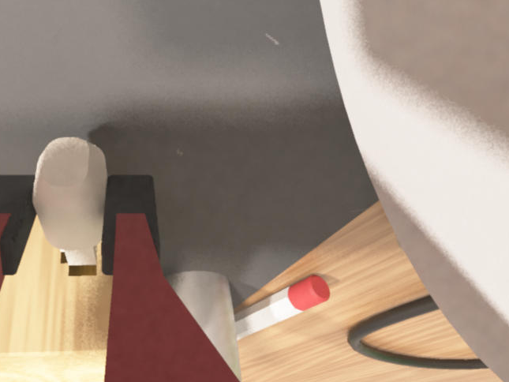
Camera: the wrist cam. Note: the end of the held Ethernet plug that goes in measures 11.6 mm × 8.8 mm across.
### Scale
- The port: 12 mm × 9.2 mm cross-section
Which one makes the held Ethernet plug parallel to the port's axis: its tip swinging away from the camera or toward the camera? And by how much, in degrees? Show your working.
If it were straight, the held Ethernet plug would be seen about 24° from end-on
It's seen about 26° from end-on
Its rear end leans 26 - 24 = 2° away from the camera, so its tip points toward the camera
Answer: away, 2 deg

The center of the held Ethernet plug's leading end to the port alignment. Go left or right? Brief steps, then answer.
Tip at (84, 242), port at (83, 252)
Gap along the axis ≈ 6.7 mm
Pushed straight in, it lands at (86, 253)
Its miss has a component of 3.0 px right
Scale that way ≈ 3.96 px/mm
Offset = 3.0 / 3.96 = 0.8 mm
Answer: left
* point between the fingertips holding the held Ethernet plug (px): (74, 188)
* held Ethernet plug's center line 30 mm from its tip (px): (69, 174)
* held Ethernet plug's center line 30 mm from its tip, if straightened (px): (71, 180)
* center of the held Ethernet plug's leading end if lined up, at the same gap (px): (80, 241)
